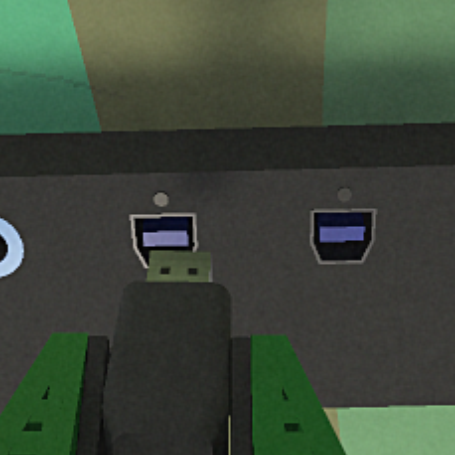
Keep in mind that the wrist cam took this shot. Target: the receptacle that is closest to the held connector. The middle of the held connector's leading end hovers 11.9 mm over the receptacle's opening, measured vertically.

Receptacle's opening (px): (165, 241)
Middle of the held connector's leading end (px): (181, 275)
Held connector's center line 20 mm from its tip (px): (174, 356)
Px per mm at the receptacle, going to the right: 7.0
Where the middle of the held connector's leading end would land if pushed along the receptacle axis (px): (184, 231)

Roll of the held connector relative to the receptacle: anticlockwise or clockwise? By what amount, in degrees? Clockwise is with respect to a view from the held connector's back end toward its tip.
2.4° clockwise

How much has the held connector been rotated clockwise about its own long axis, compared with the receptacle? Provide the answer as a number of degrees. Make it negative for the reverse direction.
2.4

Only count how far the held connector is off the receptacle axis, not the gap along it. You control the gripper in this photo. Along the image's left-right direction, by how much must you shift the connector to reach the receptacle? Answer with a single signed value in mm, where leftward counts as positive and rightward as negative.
+2.6 mm

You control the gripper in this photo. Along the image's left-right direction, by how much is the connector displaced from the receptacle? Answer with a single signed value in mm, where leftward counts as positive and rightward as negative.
-2.6 mm

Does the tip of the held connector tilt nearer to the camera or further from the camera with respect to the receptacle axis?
Further

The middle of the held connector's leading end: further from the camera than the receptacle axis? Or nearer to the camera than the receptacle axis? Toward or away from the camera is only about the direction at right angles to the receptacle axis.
Nearer

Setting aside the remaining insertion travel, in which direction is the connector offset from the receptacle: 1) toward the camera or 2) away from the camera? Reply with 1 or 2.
1

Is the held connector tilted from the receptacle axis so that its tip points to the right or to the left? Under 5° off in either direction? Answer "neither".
neither
